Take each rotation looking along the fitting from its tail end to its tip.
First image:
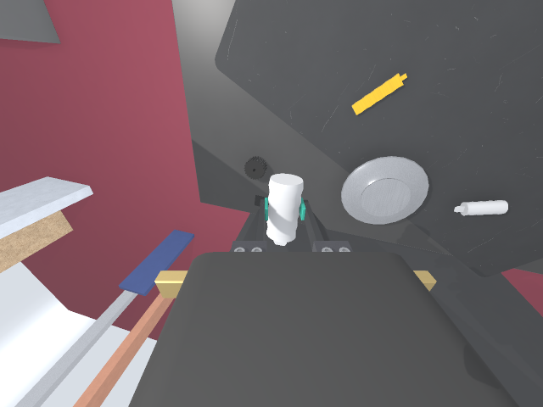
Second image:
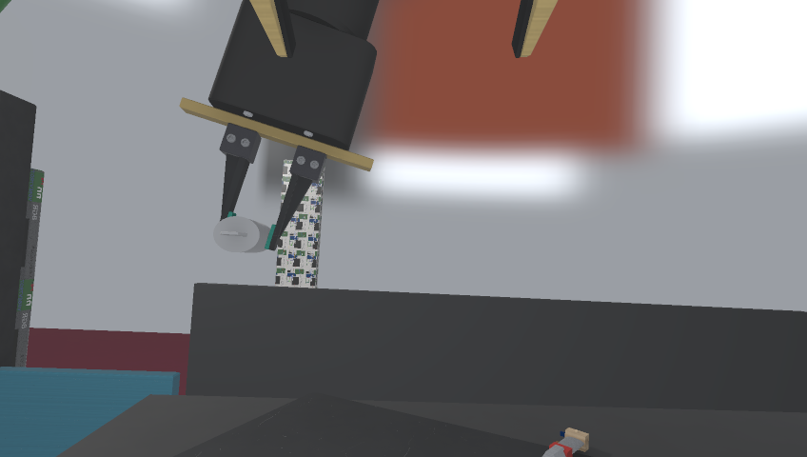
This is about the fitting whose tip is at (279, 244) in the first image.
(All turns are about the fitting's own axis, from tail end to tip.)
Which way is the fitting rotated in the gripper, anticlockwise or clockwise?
Clockwise
